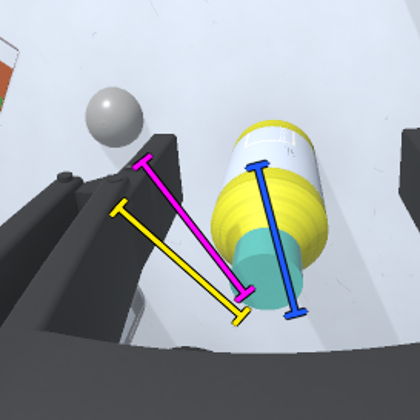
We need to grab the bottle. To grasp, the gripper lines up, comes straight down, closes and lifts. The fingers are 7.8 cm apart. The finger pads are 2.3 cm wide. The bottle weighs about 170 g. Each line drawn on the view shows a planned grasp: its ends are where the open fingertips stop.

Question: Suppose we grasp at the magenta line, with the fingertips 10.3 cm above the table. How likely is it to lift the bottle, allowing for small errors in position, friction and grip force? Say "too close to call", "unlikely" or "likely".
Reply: unlikely
